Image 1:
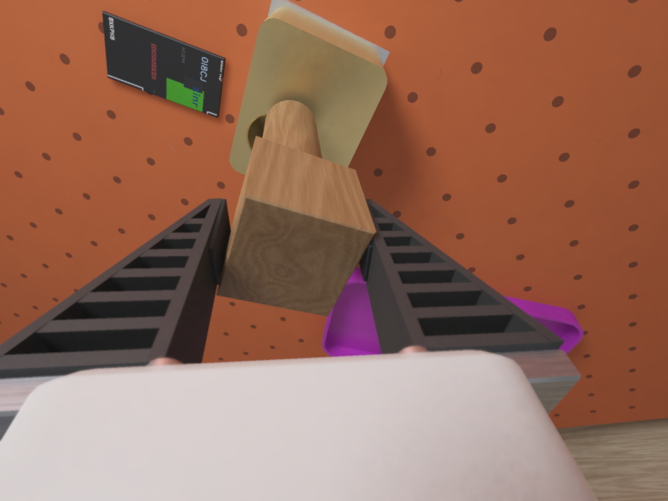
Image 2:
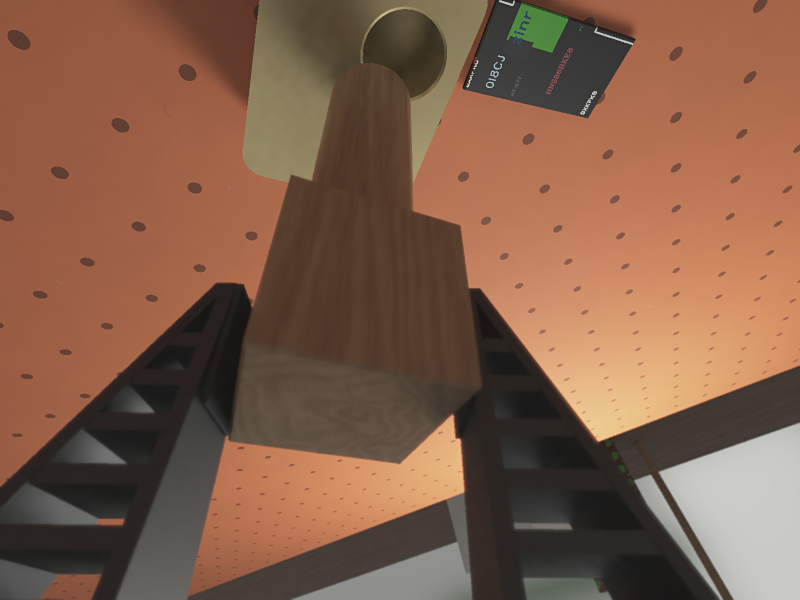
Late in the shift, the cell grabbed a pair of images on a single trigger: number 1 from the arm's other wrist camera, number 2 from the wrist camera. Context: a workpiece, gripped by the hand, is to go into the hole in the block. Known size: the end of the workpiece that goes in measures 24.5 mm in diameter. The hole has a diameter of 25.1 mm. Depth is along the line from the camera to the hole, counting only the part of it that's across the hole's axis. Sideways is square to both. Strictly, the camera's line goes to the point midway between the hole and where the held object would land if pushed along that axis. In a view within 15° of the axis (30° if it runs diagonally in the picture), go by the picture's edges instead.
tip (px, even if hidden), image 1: (290, 125)
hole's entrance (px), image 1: (271, 140)
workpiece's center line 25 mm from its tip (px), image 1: (291, 145)
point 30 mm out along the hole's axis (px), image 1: (261, 167)
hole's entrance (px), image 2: (404, 58)
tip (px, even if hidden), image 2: (371, 102)
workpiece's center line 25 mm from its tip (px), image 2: (367, 145)
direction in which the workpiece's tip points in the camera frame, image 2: [0.00, -0.77, 0.64]
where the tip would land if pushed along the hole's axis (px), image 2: (370, 94)
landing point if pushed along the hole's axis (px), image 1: (292, 121)
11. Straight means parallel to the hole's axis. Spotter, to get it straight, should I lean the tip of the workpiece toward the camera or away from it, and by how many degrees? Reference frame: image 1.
Toward the camera, 5°
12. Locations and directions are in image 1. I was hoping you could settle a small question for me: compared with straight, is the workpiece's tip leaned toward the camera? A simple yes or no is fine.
No
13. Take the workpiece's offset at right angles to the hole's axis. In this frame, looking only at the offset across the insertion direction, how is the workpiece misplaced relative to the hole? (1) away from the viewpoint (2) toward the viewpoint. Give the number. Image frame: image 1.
2
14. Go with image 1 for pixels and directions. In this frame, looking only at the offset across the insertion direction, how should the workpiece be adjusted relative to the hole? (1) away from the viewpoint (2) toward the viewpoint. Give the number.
1
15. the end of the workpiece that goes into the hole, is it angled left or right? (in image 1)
left
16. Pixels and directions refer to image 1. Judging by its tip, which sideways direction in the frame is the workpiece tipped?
Left
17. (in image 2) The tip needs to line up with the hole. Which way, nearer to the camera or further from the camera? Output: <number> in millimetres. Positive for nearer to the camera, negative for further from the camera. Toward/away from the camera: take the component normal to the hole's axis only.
+7.7
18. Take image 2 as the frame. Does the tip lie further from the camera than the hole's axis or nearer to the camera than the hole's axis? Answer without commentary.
further
